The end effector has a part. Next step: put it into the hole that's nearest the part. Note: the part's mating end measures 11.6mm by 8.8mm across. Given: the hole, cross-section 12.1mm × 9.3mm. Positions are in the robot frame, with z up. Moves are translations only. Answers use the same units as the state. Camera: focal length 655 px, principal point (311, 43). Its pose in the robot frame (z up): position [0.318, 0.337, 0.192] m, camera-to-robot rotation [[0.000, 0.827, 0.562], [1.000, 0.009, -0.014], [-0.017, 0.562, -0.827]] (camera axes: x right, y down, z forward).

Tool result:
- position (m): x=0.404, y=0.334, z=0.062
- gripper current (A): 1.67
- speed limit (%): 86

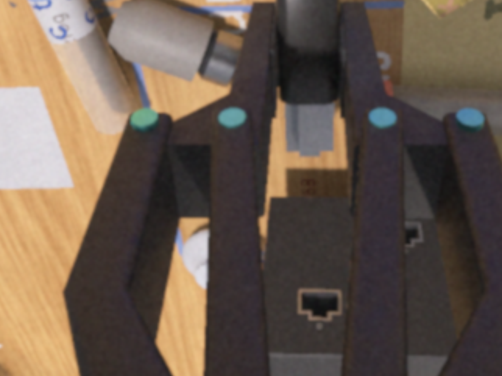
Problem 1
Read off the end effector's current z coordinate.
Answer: 0.062

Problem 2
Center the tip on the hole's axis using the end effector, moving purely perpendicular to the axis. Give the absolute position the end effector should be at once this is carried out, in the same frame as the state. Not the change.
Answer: x=0.404, y=0.337, z=0.055
